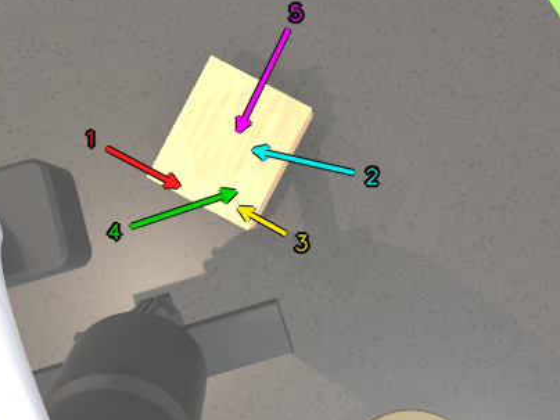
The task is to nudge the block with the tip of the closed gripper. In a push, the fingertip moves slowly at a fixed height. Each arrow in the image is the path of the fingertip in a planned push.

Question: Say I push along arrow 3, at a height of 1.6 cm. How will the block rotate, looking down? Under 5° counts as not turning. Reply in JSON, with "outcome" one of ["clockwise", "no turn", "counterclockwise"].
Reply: {"outcome": "clockwise"}
